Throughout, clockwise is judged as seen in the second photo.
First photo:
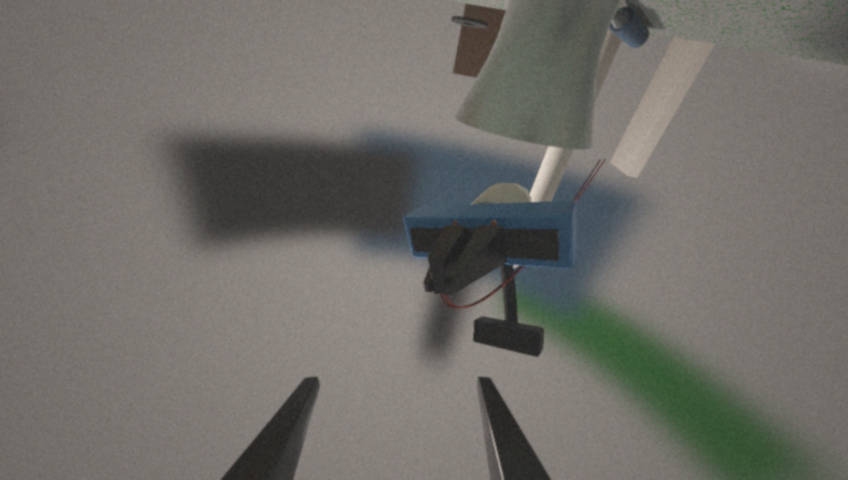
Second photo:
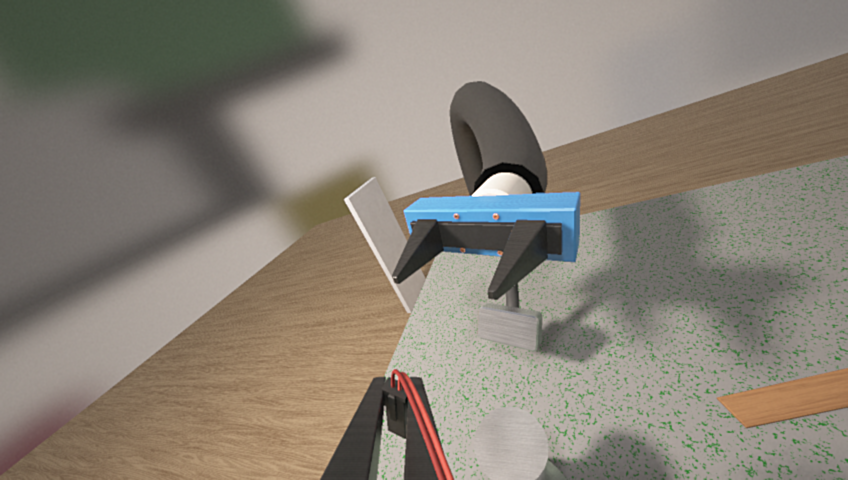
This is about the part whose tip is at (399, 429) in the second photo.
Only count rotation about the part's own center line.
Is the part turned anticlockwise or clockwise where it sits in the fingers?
clockwise
